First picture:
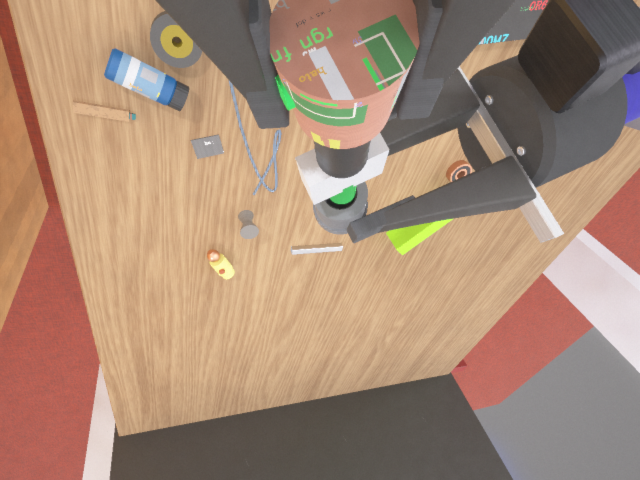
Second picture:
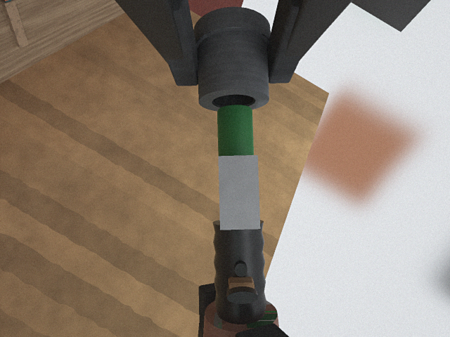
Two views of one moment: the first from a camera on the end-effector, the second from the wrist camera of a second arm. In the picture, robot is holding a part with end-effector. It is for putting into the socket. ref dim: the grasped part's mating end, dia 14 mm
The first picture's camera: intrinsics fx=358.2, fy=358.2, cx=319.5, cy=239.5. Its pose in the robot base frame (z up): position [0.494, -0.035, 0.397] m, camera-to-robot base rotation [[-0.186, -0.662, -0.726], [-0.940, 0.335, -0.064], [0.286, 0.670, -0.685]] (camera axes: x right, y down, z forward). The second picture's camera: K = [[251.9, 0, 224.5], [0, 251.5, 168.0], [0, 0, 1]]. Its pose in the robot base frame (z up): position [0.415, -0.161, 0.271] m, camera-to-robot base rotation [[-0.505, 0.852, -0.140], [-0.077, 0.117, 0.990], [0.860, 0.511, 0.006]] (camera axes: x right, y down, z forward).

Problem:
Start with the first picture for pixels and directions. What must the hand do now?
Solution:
It's lined up and straight, so slide it straight in.
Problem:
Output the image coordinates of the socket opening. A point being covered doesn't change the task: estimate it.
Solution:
(340, 193)
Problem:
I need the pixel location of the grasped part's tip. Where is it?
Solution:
(341, 191)
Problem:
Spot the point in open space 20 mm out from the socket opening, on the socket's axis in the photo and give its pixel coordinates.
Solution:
(340, 179)
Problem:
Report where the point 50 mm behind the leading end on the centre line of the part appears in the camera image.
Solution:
(341, 146)
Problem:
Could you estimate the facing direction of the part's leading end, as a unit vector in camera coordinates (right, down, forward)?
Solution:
[0.06, 0.18, 0.98]
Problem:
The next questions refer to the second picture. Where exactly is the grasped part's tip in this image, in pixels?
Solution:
(234, 110)
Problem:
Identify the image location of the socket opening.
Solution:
(233, 102)
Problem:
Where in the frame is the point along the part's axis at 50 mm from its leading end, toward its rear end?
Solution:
(238, 237)
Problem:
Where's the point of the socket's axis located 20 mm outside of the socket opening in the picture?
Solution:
(235, 151)
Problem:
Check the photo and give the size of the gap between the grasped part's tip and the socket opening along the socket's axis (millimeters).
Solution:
3.4 mm
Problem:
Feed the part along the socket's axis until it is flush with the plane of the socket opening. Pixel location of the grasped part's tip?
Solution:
(234, 101)
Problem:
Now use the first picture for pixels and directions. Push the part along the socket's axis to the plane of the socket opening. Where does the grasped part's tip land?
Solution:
(341, 193)
